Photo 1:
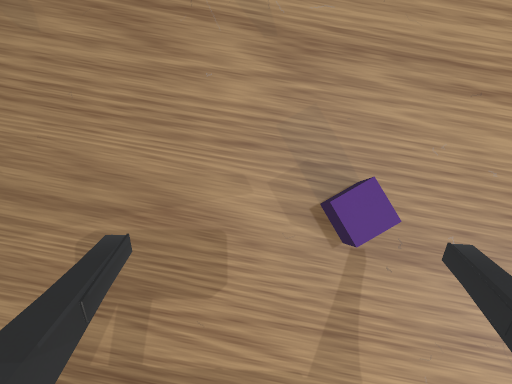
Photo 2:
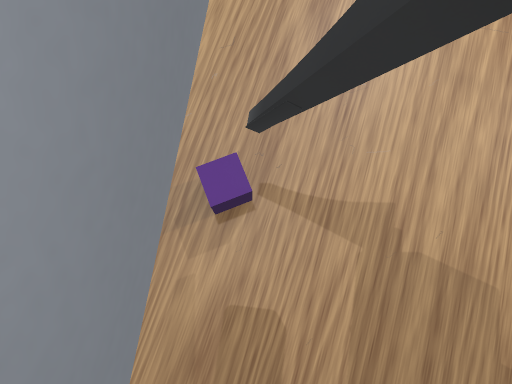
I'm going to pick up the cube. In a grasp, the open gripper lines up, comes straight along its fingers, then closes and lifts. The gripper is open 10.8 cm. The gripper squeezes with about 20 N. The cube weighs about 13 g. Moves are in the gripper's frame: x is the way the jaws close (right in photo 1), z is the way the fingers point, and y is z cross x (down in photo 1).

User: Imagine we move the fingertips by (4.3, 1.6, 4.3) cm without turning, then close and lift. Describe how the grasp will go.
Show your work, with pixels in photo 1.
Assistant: Open fingertips: (256, 222) and (477, 228)
Their height above the table: 1.7 cm
Way in: clear.
The fingers overlap it by 1.1 cm from their tips.
Width at the pads: 2.8 cm
Once gripped, the pads press on it about 15° from head-on.
Weight: about 13 g
Center of mass: (357, 212)
The pads can hold that.
Answer: It's held firmly, and lifts cleanly.
